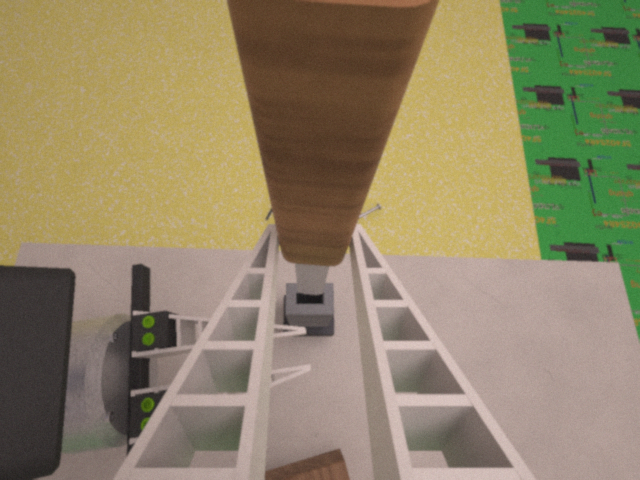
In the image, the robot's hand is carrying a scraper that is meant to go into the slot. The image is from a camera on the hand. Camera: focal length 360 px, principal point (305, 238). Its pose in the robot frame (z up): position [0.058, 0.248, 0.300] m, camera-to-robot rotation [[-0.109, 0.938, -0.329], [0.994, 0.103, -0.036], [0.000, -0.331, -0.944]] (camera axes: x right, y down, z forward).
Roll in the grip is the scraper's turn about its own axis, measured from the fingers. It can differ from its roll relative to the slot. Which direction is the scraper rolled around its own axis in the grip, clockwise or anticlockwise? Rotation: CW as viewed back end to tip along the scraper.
clockwise
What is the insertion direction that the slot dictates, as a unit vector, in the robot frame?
[0.00, 0.00, -1.00]
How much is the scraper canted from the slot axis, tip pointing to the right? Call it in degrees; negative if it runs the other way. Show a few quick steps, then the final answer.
Tip at (310, 293)
50 mm back along its center line: (311, 267)
If it were straight, that would be at (311, 267)
The difference has a component of 0.0 px to the right
At about 2.76 px/mm, that's 0.0 / 2.76 = 0.0 mm
Its back end leans asin(0.0 / 50) = 0° that way
Answer: 0
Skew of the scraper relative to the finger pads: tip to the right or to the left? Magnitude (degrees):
0°
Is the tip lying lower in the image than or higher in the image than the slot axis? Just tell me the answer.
lower
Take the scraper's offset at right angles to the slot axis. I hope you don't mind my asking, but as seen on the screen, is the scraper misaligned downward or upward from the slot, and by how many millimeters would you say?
Downward, 2.5 mm
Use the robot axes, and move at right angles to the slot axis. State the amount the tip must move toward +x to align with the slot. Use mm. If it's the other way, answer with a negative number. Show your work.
Move to the right ≈ 0.2 mm, along [-0.11, 0.99, 0.00]
Move toward the bottom of the picture ≈ -2.5 mm, along [0.99, 0.11, 0.00]
x: 0.2 × -0.11 + -2.5 × 0.99 = -2.5 mm
Answer: -2.5
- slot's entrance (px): (309, 298)
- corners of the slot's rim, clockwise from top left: (296, 292), (323, 292), (323, 303), (295, 303)
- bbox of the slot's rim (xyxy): [295, 292, 323, 303]
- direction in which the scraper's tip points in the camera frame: [0.00, 0.33, 0.95]
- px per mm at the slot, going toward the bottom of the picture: 1.8
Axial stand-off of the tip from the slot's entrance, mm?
Can't tell exactly from nearly end-on: roughly 23 to 44 mm. A look from the side would help.
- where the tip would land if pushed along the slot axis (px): (309, 302)
